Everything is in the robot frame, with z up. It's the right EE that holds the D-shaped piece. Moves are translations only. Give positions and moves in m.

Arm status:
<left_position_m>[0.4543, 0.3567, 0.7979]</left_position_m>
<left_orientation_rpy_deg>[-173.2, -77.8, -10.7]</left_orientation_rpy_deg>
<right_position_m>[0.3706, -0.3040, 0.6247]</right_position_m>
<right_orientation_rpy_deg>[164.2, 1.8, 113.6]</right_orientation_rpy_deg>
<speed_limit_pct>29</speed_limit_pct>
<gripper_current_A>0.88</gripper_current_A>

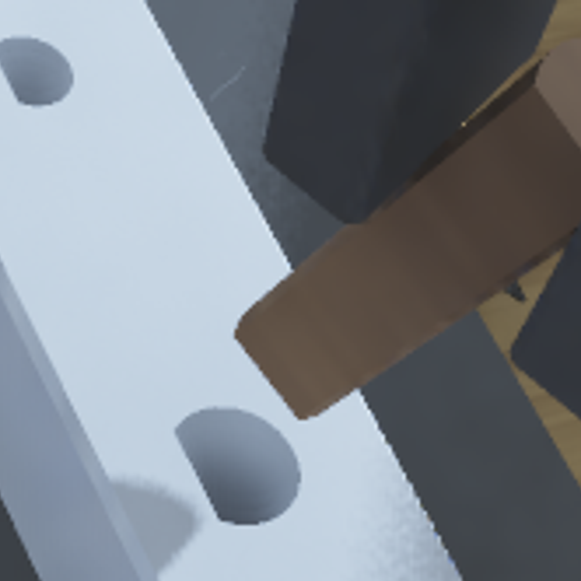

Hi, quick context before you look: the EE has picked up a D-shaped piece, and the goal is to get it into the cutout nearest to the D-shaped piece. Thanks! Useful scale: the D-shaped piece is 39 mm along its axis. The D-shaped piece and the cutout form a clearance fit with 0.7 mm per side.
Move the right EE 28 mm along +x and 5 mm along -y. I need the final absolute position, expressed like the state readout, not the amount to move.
[0.3986, -0.3090, 0.6247]
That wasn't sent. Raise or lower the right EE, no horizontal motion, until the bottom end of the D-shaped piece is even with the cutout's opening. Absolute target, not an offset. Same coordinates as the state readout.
[0.3706, -0.3040, 0.6161]
